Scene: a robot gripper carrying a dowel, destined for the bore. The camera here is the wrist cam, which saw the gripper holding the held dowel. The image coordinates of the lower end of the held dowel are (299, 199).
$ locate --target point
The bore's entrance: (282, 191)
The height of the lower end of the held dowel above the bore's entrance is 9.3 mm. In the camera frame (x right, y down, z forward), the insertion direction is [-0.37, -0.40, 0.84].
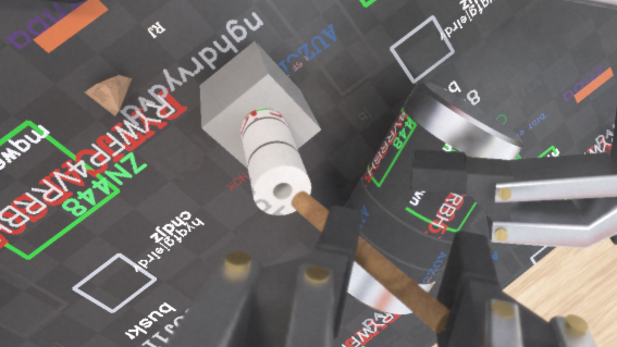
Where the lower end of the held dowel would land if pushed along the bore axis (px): (294, 183)

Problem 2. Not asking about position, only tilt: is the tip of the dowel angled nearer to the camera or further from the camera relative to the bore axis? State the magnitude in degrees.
Nearer, 12.3 deg

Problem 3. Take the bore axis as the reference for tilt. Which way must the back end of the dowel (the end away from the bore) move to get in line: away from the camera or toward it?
Toward it
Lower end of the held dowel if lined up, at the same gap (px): (287, 207)

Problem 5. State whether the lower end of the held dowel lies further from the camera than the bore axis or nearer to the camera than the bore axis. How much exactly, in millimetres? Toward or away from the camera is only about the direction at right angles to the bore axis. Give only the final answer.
Nearer, 1 mm

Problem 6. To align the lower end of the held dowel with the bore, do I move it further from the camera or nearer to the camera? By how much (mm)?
Further, 1 mm
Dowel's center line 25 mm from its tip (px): (355, 246)

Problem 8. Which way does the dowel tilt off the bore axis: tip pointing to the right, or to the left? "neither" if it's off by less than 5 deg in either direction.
Left

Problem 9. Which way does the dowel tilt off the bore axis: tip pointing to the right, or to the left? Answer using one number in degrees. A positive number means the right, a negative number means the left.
-22.6
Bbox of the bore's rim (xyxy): [272, 182, 292, 199]
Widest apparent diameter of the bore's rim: 20 px
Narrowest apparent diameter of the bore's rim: 16 px
